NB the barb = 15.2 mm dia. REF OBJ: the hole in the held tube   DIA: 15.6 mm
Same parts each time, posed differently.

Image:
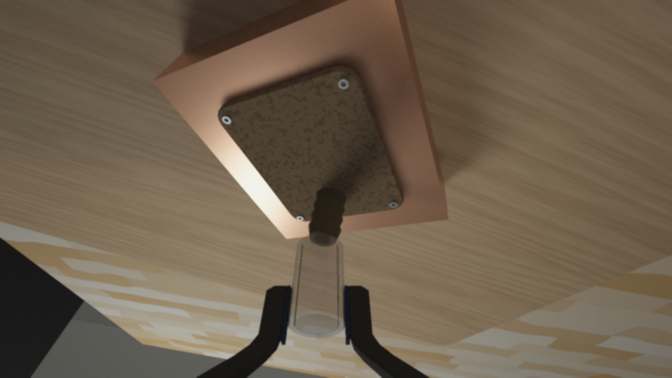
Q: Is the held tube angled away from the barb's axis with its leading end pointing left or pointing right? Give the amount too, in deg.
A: Left, 7°
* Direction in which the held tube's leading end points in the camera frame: [0.00, -0.65, 0.76]

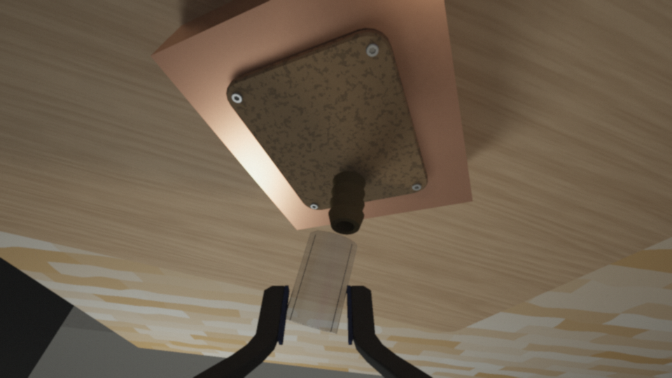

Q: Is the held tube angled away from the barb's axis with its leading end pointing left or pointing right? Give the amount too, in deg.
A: Right, 9°
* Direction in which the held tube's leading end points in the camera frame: [0.25, -0.87, 0.42]

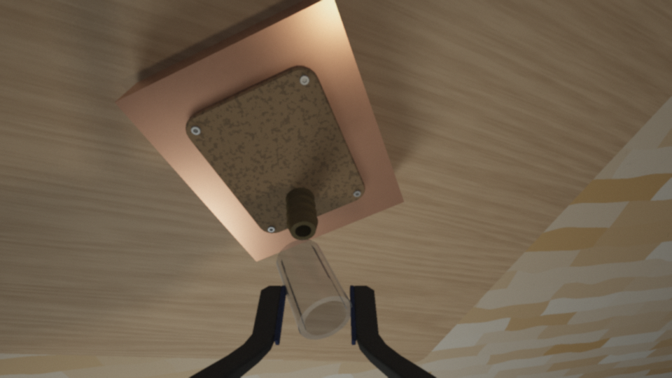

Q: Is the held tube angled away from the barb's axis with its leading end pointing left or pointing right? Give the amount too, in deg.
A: Left, 13°
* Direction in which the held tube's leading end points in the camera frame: [-0.37, -0.44, 0.82]

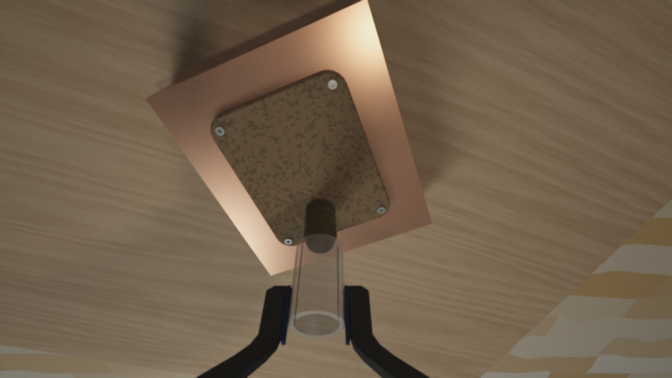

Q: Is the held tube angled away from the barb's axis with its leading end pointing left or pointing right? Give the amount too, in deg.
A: Right, 2°
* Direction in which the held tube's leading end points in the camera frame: [0.00, -0.65, 0.76]
